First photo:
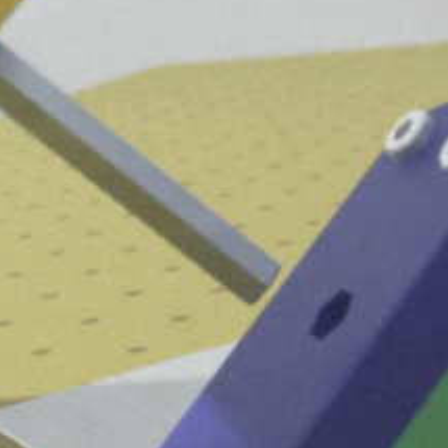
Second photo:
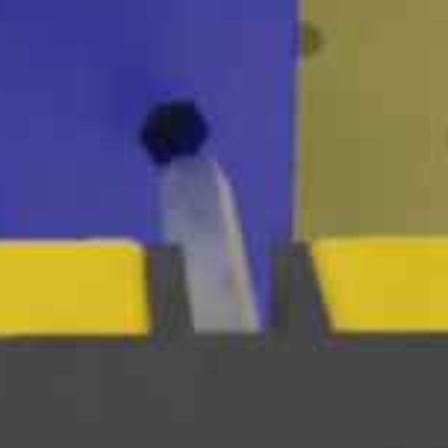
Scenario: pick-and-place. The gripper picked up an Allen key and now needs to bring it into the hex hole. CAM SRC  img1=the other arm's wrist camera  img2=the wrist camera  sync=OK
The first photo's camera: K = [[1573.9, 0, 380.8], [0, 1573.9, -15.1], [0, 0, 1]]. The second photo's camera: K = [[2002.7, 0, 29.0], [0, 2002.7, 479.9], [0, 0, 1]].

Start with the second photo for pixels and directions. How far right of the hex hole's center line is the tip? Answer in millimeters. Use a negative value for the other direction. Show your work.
Tip at (193, 184), hex hole at (174, 134)
Gap along the axis ≈ 6.8 mm
Pushed straight in, it lands at (174, 155)
Its miss has a component of 1.1 px right
Scale that way ≈ 13.06 px/mm
Offset = 1.1 / 13.06 = 0.1 mm
=> 0.1
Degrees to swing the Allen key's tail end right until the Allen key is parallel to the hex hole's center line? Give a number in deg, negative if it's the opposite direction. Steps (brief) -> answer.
Tip at (193, 184)
20 mm back along its center line: (210, 288)
If it were straight, that would be at (259, 286)
The difference has a component of 48.5 px left
At about 15.4 px/mm, that's 48.5 / 15.4 = 3.1 mm
Its tail end leans asin(3.1 / 20) = 9° that way, so its tip points right
=> 9
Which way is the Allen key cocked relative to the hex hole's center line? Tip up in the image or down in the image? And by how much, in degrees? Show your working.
Tip at (193, 184)
20 mm back along its center line: (210, 288)
If it were straight, that would be at (259, 286)
The difference has a component of 1.3 px down in the image
At about 14.69 px/mm, that's 1.3 / 14.69 = 0.1 mm
Its tail end leans asin(0.1 / 20) = 0° that way
=> 0°
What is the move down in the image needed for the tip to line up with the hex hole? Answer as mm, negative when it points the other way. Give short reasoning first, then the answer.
Tip at (193, 184), hex hole at (174, 134)
Gap along the axis ≈ 6.8 mm
Pushed straight in, it lands at (174, 155)
Its miss has a component of 21.4 px down in the image
Scale that way ≈ 12.85 px/mm
Offset = 21.4 / 12.85 = 1.7 mm
=> -1.7
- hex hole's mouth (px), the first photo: (331, 314)
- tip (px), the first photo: (264, 285)
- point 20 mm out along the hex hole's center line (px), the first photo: (164, 179)
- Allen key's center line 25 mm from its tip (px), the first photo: (38, 106)
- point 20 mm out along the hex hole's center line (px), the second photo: (235, 225)
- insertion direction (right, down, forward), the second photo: [-0.14, -0.45, 0.88]
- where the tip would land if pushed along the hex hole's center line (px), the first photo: (320, 330)
